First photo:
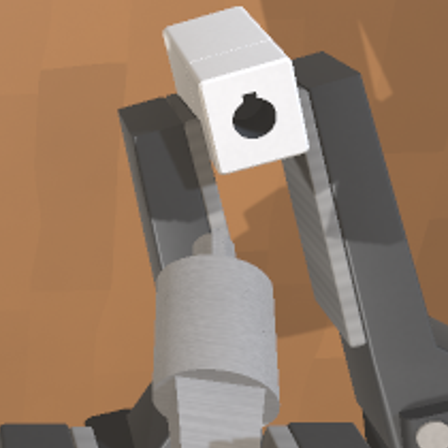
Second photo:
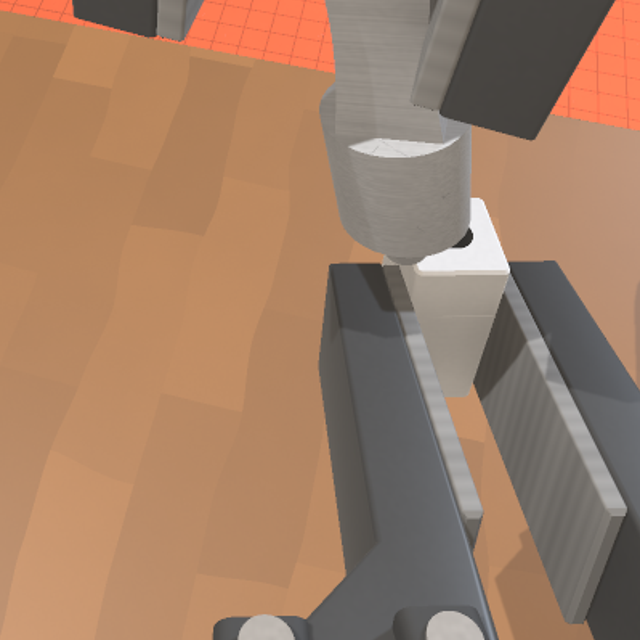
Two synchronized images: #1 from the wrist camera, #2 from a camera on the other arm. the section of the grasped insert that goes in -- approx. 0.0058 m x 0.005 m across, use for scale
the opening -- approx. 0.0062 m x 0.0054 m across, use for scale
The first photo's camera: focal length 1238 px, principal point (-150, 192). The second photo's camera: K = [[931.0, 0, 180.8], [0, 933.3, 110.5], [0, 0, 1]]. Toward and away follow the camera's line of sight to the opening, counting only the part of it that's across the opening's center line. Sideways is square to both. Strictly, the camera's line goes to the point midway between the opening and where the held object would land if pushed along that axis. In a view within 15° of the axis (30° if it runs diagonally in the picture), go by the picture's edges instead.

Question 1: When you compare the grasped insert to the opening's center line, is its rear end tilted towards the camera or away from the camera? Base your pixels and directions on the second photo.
Towards
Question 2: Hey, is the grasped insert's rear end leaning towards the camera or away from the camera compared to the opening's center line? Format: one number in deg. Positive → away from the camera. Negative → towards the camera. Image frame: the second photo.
-17.6
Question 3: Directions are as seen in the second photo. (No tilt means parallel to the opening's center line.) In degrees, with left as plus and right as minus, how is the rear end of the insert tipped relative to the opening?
+7.9°
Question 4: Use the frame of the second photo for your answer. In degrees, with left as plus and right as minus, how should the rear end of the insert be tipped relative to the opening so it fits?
-7.9°
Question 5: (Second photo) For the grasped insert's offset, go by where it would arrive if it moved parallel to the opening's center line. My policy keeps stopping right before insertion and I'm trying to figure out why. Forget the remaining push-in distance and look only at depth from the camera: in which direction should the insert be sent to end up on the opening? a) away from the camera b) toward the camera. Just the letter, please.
a
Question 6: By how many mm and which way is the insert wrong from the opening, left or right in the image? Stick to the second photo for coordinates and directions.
4.5 mm left
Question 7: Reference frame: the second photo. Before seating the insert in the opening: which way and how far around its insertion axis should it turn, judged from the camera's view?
counterclockwise 18.9°
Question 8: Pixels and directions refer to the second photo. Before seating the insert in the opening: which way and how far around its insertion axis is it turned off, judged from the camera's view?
clockwise 18.9°
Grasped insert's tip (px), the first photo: (213, 247)
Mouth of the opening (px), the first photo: (254, 118)
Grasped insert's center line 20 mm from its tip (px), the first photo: (214, 369)
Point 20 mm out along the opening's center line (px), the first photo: (299, 180)
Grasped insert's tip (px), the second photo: (406, 246)
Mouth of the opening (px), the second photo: (451, 232)
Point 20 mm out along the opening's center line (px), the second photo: (485, 106)
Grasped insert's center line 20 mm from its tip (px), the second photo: (396, 140)
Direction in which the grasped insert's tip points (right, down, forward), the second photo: [0.23, 0.60, 0.77]
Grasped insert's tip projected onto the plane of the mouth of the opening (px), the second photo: (393, 303)
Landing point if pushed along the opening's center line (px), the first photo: (197, 215)
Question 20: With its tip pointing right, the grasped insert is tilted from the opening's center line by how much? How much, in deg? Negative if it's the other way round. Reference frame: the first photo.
17.1
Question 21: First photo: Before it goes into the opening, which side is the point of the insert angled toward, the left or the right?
It's angled toward the right.
